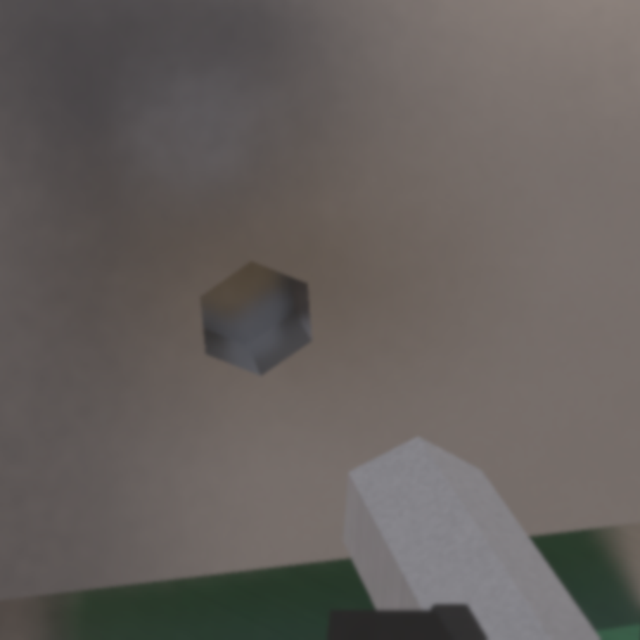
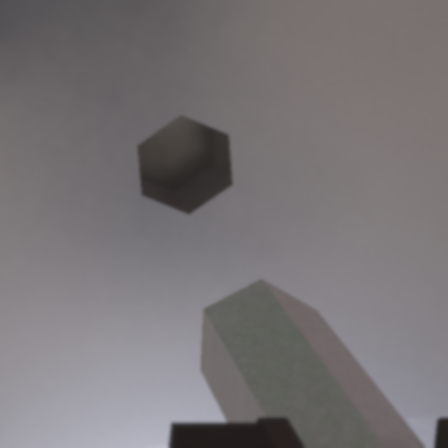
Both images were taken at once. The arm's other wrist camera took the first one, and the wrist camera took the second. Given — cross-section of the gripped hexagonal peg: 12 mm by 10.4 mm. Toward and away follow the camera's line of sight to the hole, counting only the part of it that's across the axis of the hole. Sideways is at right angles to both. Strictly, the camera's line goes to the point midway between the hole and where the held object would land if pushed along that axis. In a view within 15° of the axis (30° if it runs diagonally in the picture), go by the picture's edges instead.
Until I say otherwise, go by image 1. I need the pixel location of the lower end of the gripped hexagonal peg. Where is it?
(411, 505)
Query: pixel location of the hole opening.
(256, 319)
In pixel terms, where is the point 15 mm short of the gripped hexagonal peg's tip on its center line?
(479, 620)
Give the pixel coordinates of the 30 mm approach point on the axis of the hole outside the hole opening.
(324, 448)
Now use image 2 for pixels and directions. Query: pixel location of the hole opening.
(185, 165)
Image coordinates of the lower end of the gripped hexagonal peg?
(258, 340)
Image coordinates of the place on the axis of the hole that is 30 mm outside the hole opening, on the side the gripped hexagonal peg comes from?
(253, 259)
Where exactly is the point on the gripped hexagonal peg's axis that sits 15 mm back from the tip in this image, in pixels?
(309, 419)
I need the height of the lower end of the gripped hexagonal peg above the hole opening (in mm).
43.8 mm
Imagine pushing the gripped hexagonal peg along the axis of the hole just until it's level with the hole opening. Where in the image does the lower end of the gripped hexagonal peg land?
(157, 181)
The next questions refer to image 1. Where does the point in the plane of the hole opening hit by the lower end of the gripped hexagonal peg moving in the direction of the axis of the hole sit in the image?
(288, 300)
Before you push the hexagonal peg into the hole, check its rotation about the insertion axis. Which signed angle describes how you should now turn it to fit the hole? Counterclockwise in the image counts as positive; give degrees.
+7°
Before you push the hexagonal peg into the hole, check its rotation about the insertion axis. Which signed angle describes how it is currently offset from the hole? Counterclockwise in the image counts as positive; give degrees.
-7°
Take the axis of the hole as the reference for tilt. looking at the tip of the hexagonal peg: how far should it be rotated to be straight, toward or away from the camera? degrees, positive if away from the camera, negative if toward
+2°
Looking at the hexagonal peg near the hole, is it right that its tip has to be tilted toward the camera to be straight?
No
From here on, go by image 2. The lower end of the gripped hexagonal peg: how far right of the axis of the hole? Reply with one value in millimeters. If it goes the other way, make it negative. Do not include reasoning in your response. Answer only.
-3.4
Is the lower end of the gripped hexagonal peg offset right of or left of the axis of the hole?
left
